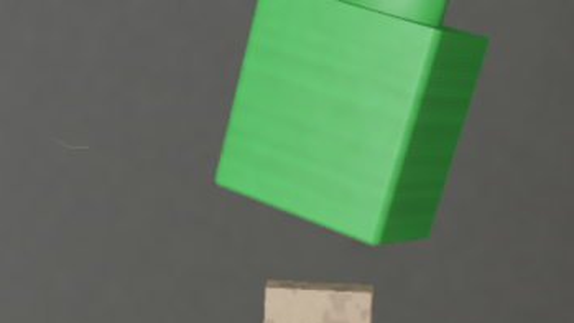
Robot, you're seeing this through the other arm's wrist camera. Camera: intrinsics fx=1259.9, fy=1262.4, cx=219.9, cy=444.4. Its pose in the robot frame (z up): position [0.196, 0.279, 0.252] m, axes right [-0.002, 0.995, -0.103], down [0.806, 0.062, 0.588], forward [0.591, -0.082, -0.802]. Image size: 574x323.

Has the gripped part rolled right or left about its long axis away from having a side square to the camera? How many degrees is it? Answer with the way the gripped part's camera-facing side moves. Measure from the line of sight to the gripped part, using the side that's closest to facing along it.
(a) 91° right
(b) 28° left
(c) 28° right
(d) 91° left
b
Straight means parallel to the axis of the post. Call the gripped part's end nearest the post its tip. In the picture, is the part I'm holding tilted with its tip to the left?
Yes
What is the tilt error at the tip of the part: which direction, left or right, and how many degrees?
Left, 12°
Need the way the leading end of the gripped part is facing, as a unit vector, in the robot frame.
[0.95, -0.21, 0.25]
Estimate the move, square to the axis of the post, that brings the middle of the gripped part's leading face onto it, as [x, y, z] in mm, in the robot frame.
[-0.1, 0.3, 0.3]
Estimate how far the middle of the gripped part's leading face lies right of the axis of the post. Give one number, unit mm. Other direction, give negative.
0
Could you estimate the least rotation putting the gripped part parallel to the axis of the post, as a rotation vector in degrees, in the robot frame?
[-3, -1, 12]
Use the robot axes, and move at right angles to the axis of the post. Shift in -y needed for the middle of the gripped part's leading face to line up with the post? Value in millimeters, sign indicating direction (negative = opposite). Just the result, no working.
0
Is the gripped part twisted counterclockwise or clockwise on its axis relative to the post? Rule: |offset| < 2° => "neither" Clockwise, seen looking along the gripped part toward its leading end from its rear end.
Clockwise
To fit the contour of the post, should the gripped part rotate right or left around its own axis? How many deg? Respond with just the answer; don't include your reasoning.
31° right
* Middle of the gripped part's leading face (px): x=321, y=211
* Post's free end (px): x=319, y=286
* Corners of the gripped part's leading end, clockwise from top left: x=211, y=182, x=274, y=180, x=430, y=239, x=375, y=247
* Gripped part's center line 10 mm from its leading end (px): x=347, y=115
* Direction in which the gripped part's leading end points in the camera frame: [-0.24, 0.89, 0.38]
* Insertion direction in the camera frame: [-0.03, 0.93, 0.36]
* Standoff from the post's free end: 8 mm
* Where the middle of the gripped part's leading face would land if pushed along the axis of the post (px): x=316, y=285
